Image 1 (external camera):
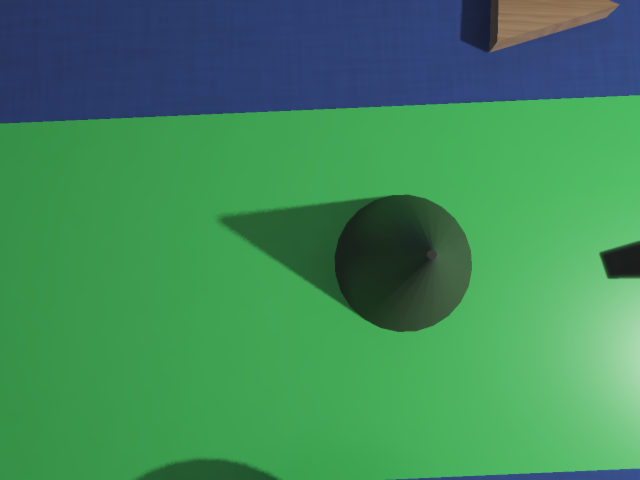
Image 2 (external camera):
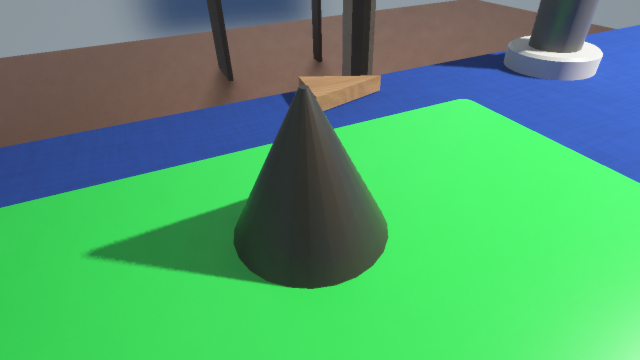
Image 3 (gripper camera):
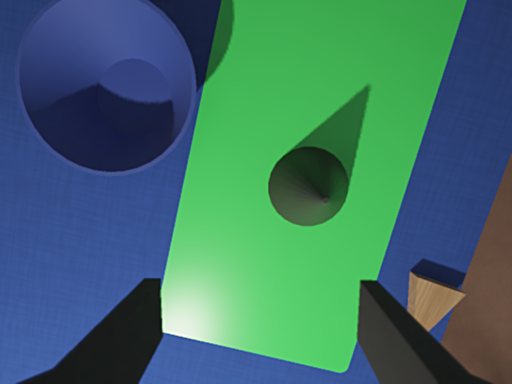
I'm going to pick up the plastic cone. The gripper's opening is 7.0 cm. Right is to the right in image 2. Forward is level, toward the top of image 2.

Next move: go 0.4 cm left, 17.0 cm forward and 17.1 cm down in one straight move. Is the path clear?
Yes.
